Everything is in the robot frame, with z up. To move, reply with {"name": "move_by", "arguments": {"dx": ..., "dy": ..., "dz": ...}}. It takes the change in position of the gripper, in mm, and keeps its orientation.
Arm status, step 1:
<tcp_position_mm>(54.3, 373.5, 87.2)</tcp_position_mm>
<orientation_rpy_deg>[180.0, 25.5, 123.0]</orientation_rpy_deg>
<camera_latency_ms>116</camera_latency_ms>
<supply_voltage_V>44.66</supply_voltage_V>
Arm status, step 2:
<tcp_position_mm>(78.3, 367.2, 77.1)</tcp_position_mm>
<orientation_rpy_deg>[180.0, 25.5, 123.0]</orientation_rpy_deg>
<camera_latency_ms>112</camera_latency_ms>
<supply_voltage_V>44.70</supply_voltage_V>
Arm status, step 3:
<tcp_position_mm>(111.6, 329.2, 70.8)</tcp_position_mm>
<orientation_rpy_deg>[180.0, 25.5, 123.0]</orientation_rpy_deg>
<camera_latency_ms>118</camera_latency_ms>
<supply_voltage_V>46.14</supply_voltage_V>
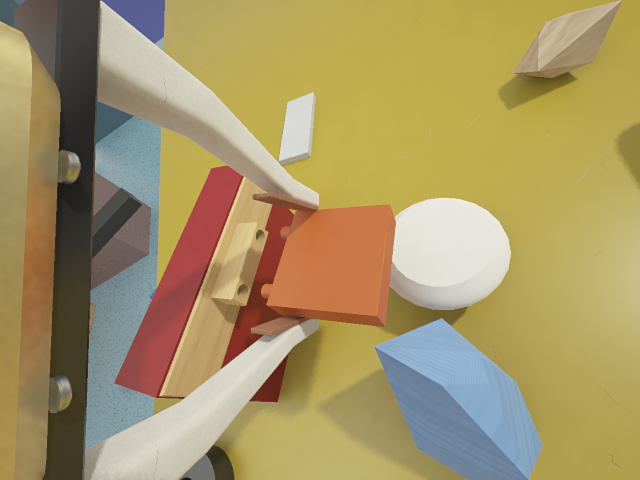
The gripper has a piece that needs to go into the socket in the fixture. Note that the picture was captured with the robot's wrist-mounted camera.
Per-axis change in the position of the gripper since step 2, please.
(33.3, -38.0, -6.3)

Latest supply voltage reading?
46.14 V
